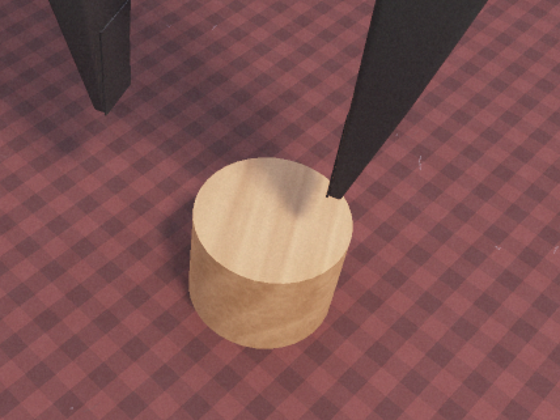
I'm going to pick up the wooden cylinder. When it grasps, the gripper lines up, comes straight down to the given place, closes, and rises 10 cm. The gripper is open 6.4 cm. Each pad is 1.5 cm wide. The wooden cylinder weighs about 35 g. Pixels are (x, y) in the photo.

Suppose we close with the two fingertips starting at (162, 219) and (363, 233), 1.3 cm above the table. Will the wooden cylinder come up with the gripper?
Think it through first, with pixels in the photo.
Way in: clear.
The fingers overlap it by 2.3 cm from their tips.
Width at the pads: 4.3 cm
Once gripped, the pads press on it about 15° from head-on.
Weight: about 35 g
Center of mass: (265, 253), 1.4 cm horizontally from the middle of where it's gripped
The pads can hold that.
Answer: Yes
